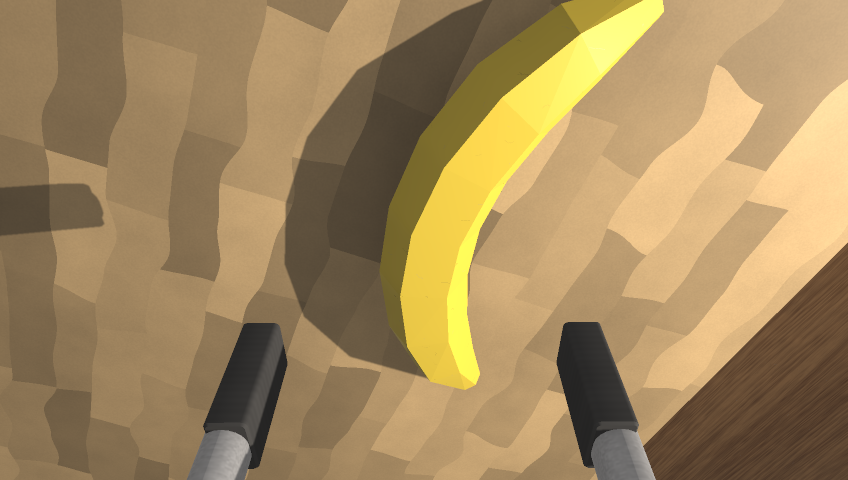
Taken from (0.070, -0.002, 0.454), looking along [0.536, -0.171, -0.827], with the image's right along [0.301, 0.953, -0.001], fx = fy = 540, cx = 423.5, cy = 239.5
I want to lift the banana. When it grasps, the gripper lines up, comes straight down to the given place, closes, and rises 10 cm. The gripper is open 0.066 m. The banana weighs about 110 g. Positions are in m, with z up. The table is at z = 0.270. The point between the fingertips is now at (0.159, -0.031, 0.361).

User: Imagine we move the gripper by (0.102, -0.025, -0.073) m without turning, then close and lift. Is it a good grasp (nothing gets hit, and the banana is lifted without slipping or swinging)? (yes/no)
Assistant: no

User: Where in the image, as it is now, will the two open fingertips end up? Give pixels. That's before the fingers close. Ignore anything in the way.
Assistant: (365, 392) and (508, 391)
